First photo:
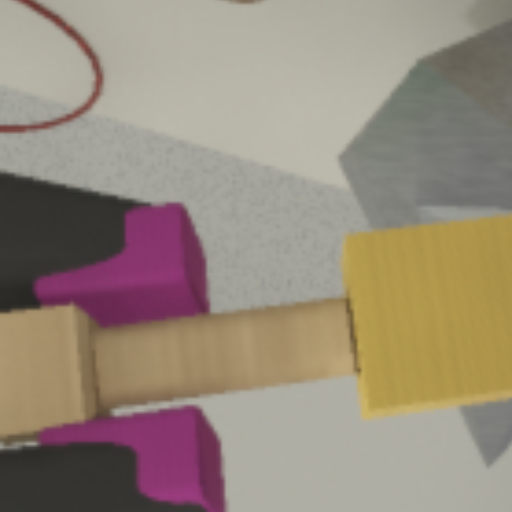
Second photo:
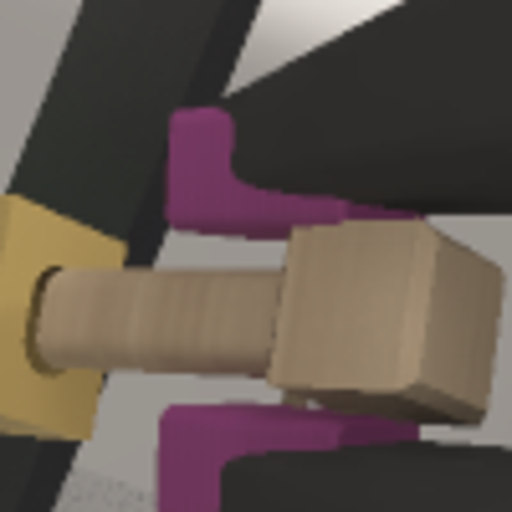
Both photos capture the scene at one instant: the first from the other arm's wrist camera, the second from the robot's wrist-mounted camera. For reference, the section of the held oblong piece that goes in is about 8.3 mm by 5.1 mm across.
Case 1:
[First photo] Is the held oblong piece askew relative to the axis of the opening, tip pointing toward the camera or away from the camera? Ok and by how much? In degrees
0.0°

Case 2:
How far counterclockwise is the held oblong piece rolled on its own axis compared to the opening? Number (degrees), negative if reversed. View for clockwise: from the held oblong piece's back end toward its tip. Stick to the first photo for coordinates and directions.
0.0

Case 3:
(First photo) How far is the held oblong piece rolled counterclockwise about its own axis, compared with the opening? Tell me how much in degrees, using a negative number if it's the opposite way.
0.0

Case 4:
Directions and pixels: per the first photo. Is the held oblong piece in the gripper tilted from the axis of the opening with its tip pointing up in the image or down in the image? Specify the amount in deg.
0.0°

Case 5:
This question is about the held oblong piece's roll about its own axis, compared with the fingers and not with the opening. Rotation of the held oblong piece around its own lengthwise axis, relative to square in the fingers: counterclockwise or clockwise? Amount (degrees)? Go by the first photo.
clockwise, 13.1°

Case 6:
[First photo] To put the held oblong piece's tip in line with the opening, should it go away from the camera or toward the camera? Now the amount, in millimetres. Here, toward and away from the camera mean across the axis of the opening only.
0 mm

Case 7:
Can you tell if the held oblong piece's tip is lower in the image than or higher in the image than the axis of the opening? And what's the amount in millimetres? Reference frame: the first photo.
0 mm
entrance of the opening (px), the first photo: (353, 331)
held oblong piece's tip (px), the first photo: (352, 335)
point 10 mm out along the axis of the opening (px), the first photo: (256, 344)
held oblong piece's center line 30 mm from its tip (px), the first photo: (52, 375)
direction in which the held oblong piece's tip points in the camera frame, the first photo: [0.98, -0.12, 0.16]
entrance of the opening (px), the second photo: (53, 321)
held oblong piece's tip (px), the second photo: (57, 318)
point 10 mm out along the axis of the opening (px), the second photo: (146, 323)
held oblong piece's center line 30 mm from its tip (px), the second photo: (370, 324)
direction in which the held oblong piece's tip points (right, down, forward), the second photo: [-0.72, -0.01, 0.69]
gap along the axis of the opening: 0 mm
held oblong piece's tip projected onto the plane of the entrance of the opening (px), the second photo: (56, 318)
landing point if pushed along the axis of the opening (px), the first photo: (354, 334)
